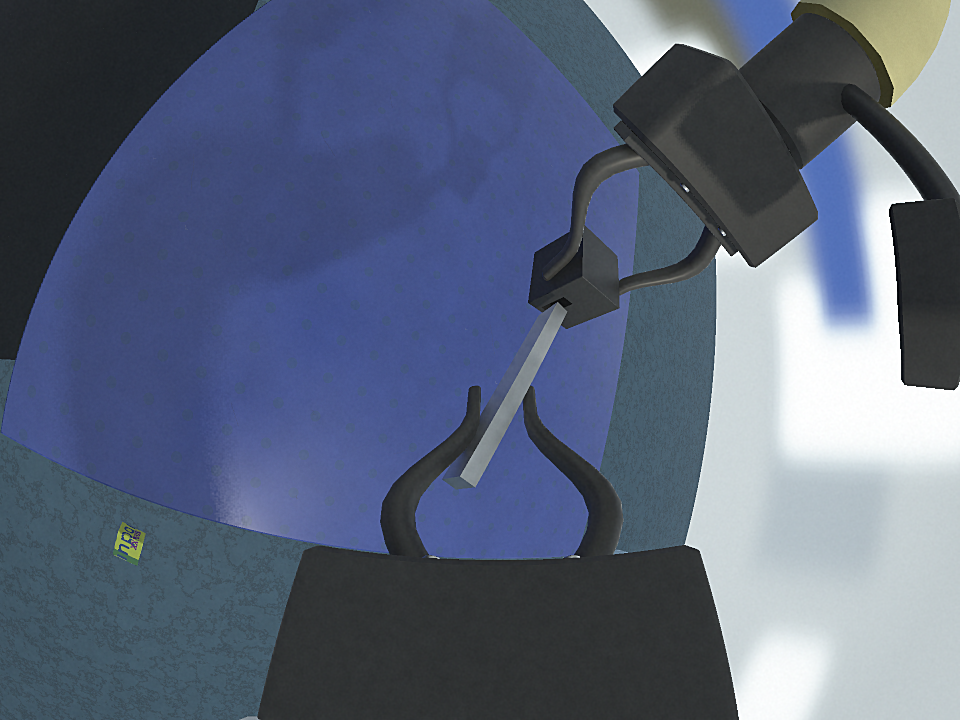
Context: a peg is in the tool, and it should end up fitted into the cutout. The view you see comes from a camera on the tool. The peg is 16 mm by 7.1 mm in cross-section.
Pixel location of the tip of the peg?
[552, 313]

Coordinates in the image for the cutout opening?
[556, 305]

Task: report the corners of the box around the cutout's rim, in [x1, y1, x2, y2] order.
[541, 296, 572, 313]

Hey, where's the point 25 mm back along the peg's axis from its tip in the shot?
[535, 345]

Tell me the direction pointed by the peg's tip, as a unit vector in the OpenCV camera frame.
[0.45, -0.69, 0.57]

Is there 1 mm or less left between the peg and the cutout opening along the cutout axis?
no

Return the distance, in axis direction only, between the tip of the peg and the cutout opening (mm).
11.8

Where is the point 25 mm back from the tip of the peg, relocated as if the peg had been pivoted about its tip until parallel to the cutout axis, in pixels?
[548, 356]

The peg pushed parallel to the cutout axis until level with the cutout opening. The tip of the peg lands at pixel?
[554, 295]

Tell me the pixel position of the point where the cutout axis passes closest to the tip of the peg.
[555, 323]

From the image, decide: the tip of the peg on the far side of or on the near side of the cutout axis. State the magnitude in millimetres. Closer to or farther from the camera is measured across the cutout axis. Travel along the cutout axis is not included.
9.2 mm to the near side

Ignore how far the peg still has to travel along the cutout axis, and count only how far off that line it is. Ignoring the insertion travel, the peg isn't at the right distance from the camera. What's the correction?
Move it farther from the camera.

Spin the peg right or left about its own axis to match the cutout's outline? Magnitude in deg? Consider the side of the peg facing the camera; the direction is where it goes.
10° right

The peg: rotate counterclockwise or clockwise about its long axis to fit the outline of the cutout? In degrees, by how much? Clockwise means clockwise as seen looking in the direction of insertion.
10° clockwise

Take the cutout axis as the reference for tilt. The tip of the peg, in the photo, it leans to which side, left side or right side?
right

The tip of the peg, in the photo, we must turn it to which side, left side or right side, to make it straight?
left

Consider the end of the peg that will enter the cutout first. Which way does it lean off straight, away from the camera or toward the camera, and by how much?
Away from the camera, 14°

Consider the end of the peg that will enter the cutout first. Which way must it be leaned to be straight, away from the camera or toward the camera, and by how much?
Toward the camera, 14°
